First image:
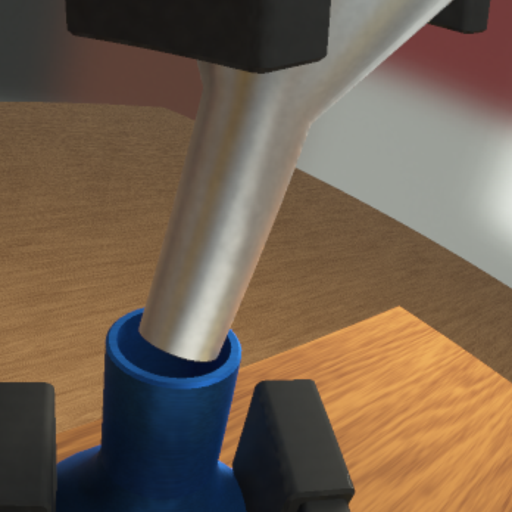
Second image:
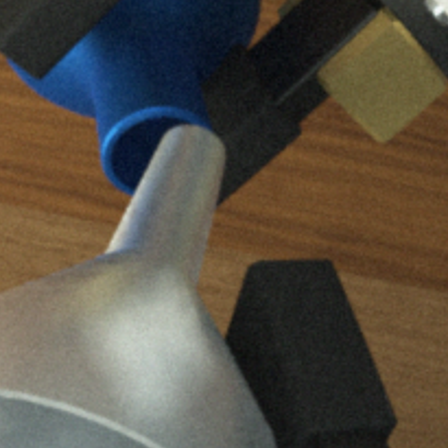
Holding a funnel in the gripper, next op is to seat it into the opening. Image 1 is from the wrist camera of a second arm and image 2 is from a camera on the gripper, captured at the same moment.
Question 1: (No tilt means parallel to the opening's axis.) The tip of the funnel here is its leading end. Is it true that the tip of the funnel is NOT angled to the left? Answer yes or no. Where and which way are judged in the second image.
yes
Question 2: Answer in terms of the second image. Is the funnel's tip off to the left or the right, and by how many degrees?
The right, 19°
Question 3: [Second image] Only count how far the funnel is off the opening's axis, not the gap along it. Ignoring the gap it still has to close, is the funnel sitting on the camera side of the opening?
Yes
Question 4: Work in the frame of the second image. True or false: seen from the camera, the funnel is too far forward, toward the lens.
True
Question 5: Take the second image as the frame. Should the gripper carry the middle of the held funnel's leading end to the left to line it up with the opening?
Yes
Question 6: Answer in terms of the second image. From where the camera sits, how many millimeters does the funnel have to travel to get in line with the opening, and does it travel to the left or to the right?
5 mm, to the left
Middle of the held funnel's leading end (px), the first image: [178, 341]
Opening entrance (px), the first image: [174, 341]
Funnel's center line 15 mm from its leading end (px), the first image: [224, 208]
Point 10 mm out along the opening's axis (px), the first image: [182, 266]
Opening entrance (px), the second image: [159, 156]
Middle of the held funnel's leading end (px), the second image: [192, 153]
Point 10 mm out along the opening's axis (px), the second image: [168, 203]
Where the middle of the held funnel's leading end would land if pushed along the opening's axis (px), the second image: [188, 137]
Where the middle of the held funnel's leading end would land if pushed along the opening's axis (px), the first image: [175, 367]
